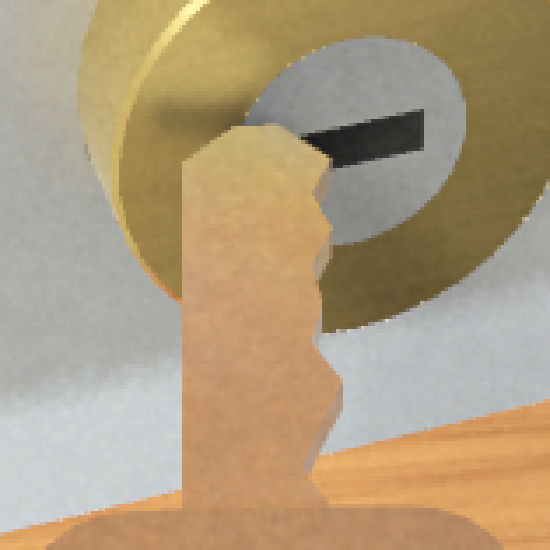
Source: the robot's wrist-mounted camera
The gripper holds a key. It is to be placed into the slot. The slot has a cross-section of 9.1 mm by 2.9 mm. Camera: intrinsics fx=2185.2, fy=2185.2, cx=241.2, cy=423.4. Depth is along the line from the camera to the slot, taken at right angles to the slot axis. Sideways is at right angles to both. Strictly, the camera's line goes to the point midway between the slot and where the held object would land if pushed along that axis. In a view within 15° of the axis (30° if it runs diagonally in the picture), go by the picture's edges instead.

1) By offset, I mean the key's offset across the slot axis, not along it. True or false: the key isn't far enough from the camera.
True
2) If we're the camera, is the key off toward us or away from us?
toward us
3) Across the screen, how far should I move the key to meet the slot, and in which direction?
4.6 mm to the right
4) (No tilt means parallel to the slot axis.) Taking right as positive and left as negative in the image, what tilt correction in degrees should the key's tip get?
-16°
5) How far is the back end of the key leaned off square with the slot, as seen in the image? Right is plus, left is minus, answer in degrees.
-16°
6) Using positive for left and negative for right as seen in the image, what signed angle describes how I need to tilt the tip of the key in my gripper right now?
16°
